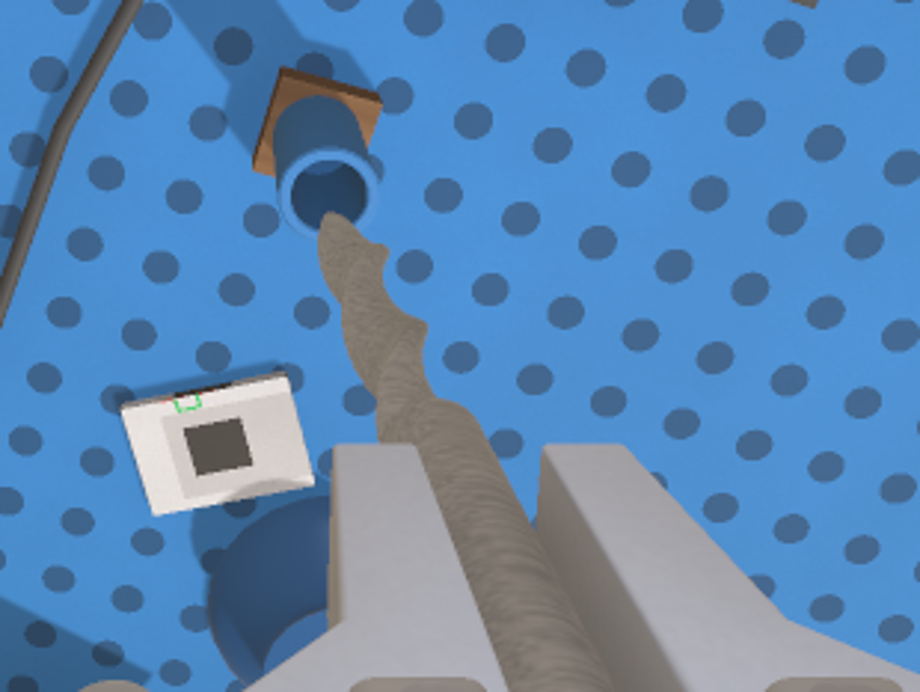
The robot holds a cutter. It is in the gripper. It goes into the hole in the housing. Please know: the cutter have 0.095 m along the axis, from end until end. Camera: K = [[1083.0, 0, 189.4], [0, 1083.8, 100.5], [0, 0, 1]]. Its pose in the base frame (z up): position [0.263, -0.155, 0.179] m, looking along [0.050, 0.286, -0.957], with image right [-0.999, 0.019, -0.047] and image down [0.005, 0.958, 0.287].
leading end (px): (345, 238)
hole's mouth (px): (328, 196)
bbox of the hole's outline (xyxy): [290, 160, 367, 231]
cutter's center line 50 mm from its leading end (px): (424, 428)
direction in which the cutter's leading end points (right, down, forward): [0.00, -0.22, 0.98]
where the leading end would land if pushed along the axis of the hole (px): (339, 207)
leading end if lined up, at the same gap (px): (335, 226)
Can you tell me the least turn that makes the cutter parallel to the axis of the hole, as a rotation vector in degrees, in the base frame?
[-4, 3, 0]
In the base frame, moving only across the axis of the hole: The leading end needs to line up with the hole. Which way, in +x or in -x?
+x
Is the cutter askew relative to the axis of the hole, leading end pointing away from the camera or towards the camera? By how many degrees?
away, 3.5°
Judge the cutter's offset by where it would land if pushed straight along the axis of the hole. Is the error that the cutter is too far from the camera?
Yes
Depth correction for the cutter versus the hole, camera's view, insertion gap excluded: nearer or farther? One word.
nearer
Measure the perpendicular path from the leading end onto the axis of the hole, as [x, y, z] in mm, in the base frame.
[1.5, -1.6, 0.0]
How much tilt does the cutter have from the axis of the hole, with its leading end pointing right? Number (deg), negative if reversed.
-3.6
